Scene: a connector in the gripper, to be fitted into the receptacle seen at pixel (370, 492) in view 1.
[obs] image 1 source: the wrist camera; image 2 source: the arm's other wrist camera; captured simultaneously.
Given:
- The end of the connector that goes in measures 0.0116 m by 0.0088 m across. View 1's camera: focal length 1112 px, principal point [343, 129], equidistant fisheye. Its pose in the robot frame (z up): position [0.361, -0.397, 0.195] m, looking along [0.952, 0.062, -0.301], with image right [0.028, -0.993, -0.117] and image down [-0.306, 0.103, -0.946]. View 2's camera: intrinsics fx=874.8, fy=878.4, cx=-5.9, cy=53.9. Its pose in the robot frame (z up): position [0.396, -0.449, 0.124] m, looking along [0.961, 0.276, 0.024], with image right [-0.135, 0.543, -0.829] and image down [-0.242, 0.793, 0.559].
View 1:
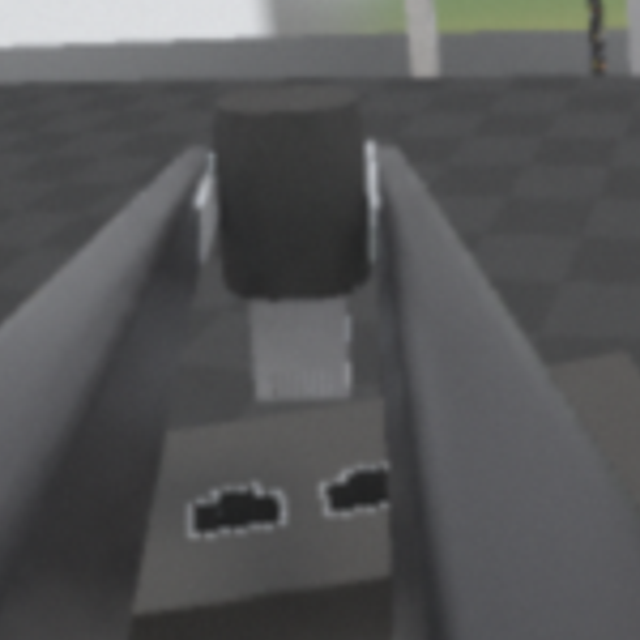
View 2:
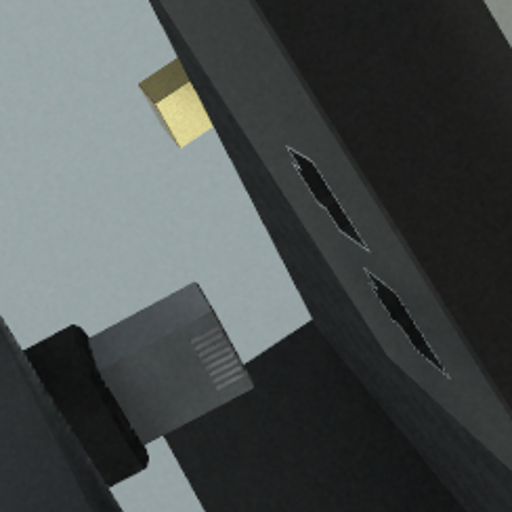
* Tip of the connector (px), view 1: [303, 387]
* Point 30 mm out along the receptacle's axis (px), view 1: [344, 299]
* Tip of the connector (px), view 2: [225, 332]
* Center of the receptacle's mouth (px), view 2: [327, 197]
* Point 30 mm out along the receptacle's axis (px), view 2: [113, 339]
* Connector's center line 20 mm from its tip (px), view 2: [76, 411]
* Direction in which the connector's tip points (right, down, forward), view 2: [0.87, -0.49, -0.06]
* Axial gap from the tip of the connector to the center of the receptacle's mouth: 18.6 mm
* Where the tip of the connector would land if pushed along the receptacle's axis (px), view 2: [358, 244]
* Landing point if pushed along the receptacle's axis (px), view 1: [322, 503]
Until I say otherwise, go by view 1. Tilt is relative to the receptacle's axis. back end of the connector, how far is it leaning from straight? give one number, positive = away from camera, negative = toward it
+3°
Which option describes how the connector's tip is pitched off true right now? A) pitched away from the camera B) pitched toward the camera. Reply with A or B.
B
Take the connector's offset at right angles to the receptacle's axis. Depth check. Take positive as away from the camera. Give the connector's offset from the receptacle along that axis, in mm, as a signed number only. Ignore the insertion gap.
-0.9
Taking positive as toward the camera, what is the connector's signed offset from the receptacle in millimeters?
+0.9 mm
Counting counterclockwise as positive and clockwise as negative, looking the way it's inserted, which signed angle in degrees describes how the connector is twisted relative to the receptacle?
-8°
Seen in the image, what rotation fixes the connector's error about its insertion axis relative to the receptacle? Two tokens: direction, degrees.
anticlockwise 8
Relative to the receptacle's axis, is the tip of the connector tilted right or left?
Left
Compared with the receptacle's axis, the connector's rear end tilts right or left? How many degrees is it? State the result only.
Right, 4 degrees
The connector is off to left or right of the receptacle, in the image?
Left
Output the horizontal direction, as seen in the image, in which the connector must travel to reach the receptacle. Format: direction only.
right
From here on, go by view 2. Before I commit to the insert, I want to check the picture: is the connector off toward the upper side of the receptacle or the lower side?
It's off toward the lower side in the picture.
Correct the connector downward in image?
No
